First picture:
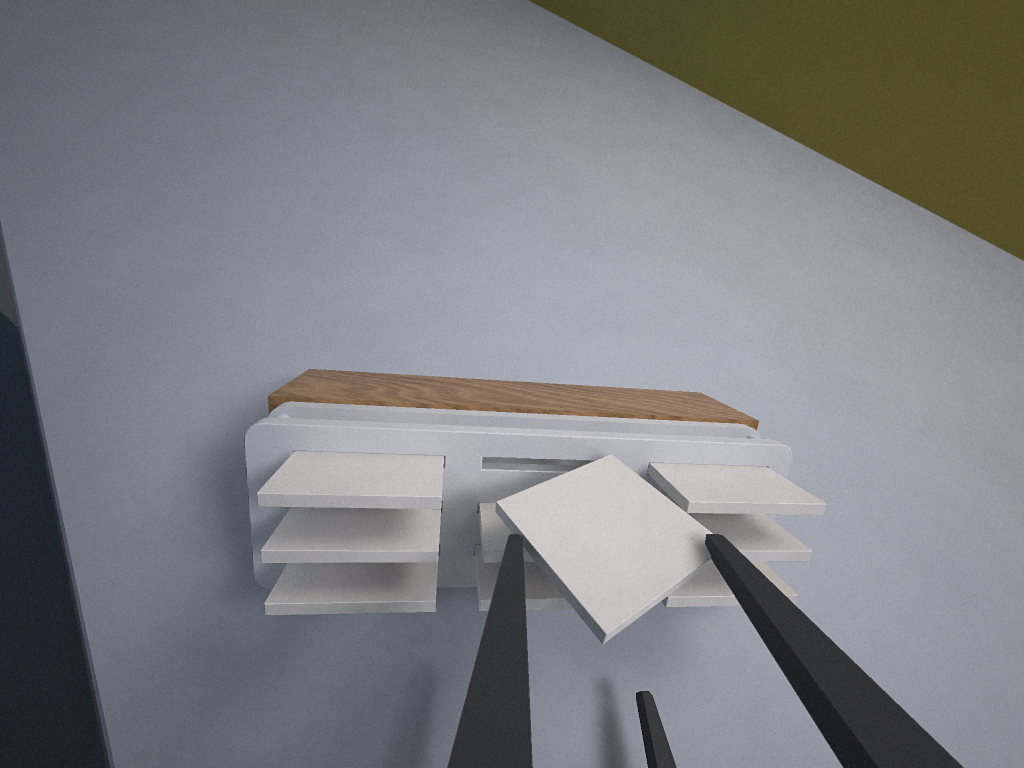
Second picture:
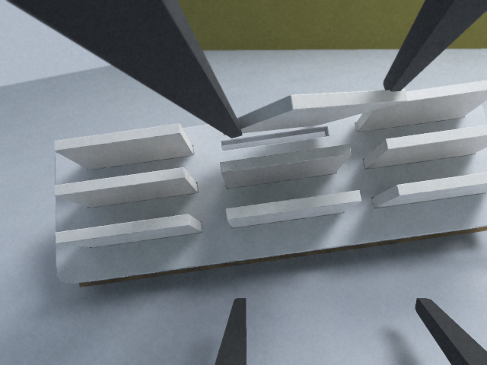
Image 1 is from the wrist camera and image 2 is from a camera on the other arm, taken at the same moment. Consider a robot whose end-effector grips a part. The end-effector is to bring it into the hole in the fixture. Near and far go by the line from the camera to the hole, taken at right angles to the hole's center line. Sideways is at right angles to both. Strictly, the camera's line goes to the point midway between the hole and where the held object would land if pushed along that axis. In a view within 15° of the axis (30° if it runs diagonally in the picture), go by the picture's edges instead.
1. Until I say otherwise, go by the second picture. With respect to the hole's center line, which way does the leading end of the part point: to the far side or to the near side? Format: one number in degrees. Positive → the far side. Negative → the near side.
6
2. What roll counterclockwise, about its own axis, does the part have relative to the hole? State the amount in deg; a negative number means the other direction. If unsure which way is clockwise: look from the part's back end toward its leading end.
5
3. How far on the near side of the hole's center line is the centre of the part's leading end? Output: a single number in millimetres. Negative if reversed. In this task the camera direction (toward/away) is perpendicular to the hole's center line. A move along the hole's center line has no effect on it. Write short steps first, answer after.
The second picture: leading end at [274, 125], hole at [274, 138]
The first picture: leading end at [558, 480], hole at [550, 465]
Let g be the gap along the axis, d the offset away from the second picture's camera, and s the offset to the right in the second picture
s ≈ -0.9 mm
In the second picture it looks 5.9 mm out along the axis: 0.34 g + 0.94 d + 0.01 s = 5.9
In the first picture it looks 5.5 mm out along the axis: 0.47 g - 0.6 d + 0.64 s = 5.5
Solving: g = 14.3 mm, d = 1.1 mm
Answer: -1.1
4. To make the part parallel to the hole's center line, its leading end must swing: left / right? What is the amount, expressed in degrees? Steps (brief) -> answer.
Leading end at [274, 125]
30 mm back along its center line: [319, 110]
If it were straight, that would be at [278, 93]
The difference has a component of 43.5 px right
At about 2.79 px/mm, that's 43.5 / 2.79 = 15.6 mm
Its back end leans asin(15.6 / 30) = 31° that way, so its leading end points left
Answer: Right, 31 degrees
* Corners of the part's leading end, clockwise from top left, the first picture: [496, 501], [611, 453], [608, 462], [494, 511]
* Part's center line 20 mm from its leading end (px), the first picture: [599, 519]
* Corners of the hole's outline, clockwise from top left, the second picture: [220, 141], [326, 126], [328, 136], [222, 150]
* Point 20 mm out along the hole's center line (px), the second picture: [276, 122]
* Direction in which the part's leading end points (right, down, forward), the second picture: [-0.47, 0.05, 0.88]
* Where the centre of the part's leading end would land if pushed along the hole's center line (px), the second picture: [273, 136]
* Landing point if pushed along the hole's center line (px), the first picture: [549, 462]
